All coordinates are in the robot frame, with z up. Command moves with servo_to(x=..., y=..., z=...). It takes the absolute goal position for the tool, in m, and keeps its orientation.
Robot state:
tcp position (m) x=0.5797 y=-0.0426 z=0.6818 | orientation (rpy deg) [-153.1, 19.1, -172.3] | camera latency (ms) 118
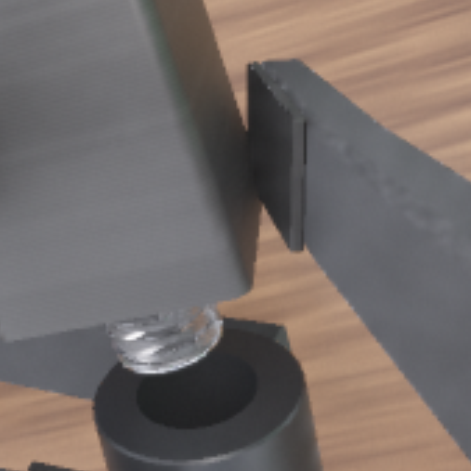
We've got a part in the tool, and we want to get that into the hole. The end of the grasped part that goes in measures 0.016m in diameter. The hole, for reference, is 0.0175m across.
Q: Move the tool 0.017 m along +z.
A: servo_to(x=0.5797, y=-0.0426, z=0.6988)
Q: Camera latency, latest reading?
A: 118 ms
